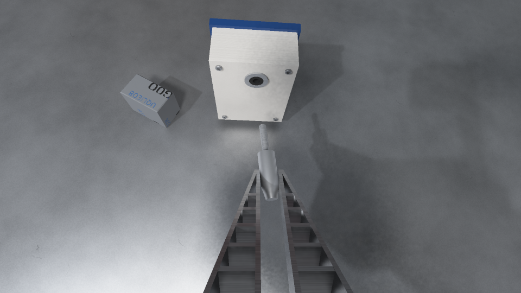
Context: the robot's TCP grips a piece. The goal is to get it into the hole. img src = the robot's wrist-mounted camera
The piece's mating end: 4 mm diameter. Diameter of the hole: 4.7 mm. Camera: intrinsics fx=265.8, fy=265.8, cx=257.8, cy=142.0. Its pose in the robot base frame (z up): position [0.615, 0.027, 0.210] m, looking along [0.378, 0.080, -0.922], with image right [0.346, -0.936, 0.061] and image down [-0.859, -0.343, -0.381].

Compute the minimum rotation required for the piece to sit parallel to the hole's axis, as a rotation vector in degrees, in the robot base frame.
[1, -3, -7]

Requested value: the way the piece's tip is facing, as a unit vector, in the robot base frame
[0.90, 0.44, -0.05]

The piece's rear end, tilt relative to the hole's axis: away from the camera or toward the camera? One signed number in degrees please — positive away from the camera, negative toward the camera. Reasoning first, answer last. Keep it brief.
If it were straight, the piece would be seen about 64° from end-on
It's seen about 61° from end-on
Its rear end leans 64 - 61 = 3° toward the camera, so its tip points away from the camera
Answer: -3

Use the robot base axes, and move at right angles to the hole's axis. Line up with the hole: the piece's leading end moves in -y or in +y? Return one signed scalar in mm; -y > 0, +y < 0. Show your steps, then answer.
Move right ≈ -4.3 mm, along [0.33, -0.94, 0.05]
Move away from the camera ≈ 2.4 mm, along [0.02, -0.05, -1.00]
y: -4.3 × -0.94 + 2.4 × -0.05 = 3.9 mm
Answer: -3.9

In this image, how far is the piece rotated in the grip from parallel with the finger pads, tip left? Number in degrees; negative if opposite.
+6

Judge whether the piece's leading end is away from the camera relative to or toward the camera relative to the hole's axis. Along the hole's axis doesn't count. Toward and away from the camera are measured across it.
toward

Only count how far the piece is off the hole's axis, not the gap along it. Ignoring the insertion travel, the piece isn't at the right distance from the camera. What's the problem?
It's too close to the camera.

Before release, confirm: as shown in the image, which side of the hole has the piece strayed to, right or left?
Right

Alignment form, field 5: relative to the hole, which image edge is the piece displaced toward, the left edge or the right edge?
Right edge

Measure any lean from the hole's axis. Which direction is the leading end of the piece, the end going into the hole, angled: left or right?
left

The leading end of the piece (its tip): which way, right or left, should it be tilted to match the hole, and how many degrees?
Right, 7°
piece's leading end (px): (262, 125)
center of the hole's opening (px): (256, 81)
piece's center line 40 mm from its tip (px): (270, 191)
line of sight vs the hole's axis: 55°
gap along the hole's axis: 32.5 mm
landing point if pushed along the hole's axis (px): (263, 79)
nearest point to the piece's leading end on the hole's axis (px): (255, 126)
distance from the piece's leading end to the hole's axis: 5.0 mm
